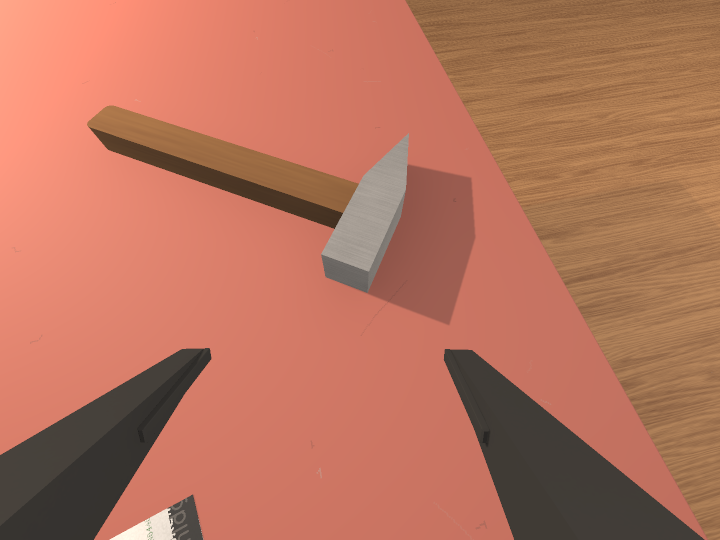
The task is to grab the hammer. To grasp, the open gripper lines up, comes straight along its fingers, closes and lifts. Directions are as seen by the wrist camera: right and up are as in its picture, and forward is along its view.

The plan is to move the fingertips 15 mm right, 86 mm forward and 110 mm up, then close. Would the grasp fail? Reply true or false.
true
